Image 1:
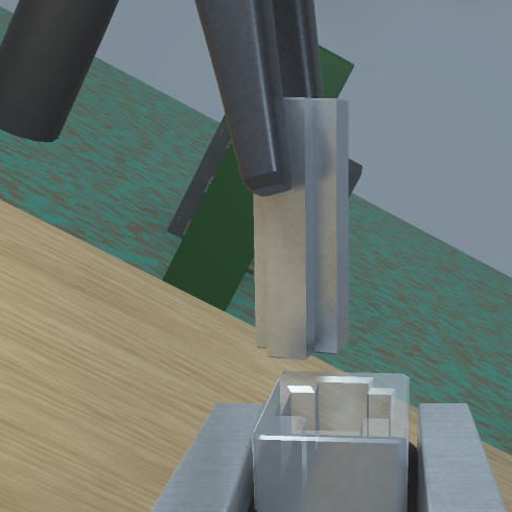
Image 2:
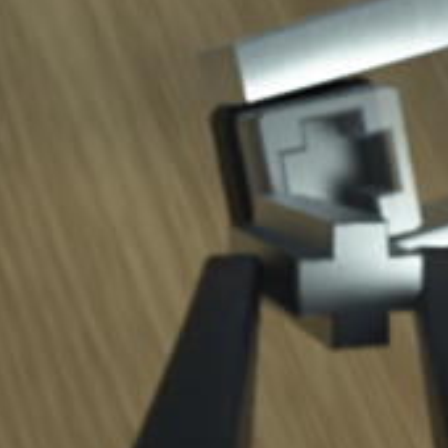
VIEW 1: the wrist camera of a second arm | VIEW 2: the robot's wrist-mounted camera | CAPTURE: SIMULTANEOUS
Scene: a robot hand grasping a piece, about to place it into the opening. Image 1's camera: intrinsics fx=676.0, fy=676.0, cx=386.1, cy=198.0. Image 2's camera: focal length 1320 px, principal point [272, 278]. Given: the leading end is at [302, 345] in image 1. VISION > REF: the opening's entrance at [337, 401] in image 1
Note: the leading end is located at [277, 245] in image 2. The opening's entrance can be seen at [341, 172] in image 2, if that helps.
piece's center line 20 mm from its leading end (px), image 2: [313, 262]
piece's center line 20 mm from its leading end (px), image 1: [301, 228]

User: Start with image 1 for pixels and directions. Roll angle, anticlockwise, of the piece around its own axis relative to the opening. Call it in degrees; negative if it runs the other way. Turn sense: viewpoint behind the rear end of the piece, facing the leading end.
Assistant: -10

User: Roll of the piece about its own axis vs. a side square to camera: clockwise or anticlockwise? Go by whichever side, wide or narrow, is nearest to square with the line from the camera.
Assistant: clockwise
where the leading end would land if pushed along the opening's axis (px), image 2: [270, 242]
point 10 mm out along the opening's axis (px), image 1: [336, 338]
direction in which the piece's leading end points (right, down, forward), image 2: [-0.21, -0.13, 0.97]
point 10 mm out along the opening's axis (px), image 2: [366, 175]

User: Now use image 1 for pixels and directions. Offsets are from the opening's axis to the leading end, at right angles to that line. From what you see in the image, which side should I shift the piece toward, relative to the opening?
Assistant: The right

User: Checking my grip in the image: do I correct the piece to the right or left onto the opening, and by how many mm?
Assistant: Right, 5 mm

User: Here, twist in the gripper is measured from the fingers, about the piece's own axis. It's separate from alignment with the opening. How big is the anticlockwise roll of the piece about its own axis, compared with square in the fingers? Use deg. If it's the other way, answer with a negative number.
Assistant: -2

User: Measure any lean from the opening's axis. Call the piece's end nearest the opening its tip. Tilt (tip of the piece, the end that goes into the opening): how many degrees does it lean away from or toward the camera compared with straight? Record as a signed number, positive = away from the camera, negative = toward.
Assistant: -4°

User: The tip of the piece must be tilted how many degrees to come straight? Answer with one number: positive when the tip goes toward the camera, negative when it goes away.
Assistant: -4°

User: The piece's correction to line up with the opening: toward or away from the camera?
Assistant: Toward

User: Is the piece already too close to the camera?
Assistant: No
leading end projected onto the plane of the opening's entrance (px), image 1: [303, 366]
